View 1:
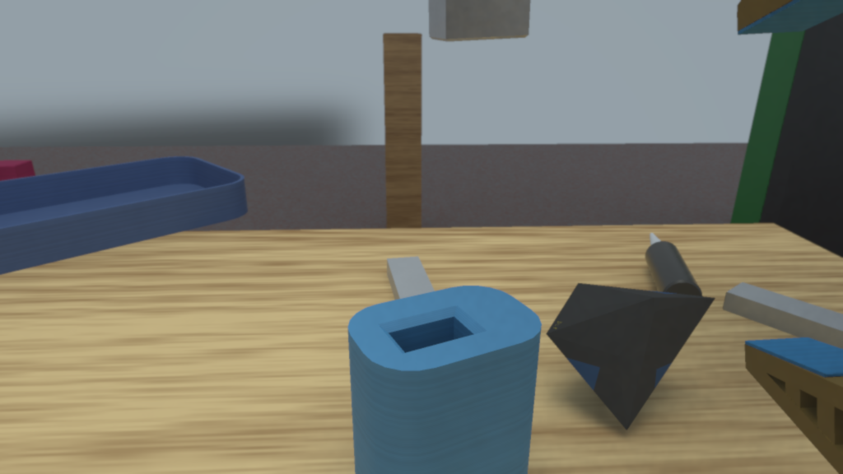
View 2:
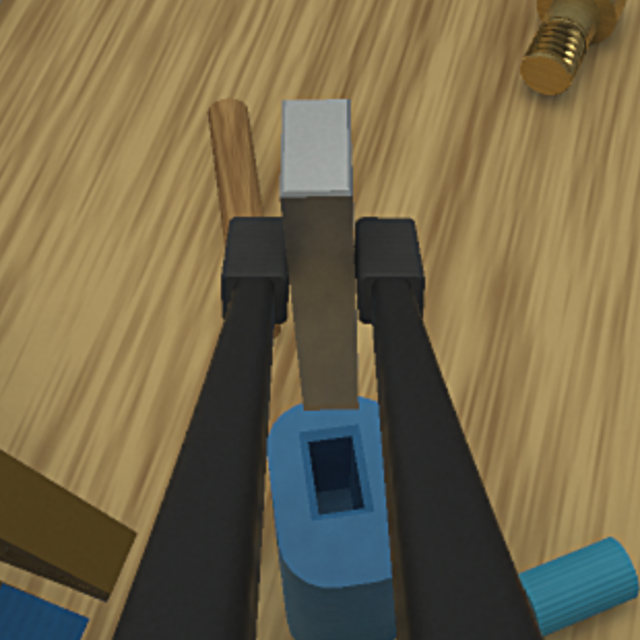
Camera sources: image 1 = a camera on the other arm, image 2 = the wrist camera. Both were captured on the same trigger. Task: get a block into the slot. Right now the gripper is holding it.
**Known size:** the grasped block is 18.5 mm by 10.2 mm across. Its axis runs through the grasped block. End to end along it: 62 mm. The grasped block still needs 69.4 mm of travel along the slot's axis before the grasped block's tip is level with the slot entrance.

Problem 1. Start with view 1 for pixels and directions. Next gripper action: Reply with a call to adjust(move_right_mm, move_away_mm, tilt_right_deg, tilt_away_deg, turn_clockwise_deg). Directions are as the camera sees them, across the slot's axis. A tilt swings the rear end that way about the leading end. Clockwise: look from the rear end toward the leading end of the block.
adjust(-9.0, -2.1, 2, 3, -8)
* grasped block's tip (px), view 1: [478, 38]
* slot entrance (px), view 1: [431, 327]
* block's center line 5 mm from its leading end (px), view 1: [478, 13]
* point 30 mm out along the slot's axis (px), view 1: [433, 216]
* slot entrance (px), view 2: [335, 471]
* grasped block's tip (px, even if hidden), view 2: [331, 368]
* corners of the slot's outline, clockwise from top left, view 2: [307, 438], [352, 432], [364, 505], [318, 512]
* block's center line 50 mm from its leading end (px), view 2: [319, 199]
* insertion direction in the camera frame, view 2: [-0.03, 0.52, 0.85]
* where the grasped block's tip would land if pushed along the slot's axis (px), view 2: [330, 506]
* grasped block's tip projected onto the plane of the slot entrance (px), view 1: [467, 324]
